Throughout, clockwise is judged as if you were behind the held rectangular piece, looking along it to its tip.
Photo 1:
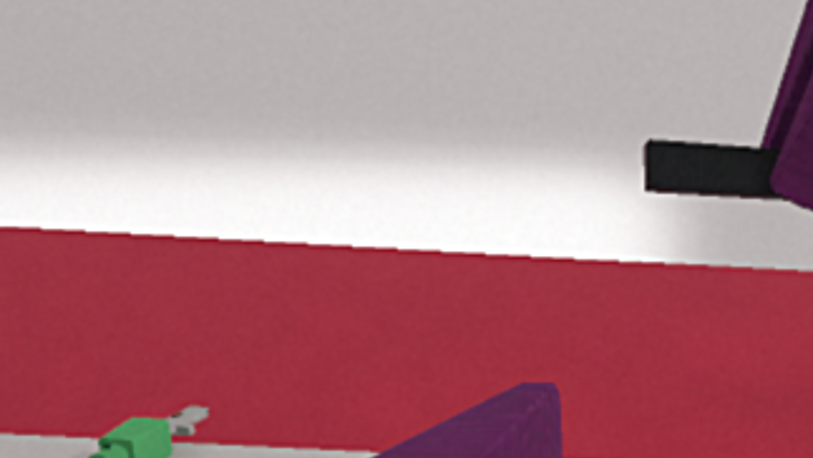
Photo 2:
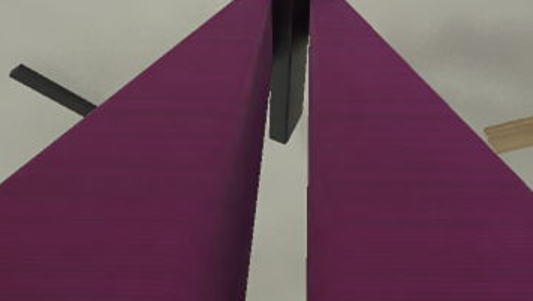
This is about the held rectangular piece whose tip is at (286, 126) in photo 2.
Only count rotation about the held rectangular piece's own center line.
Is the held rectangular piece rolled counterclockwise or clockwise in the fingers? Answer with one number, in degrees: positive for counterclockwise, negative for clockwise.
-22
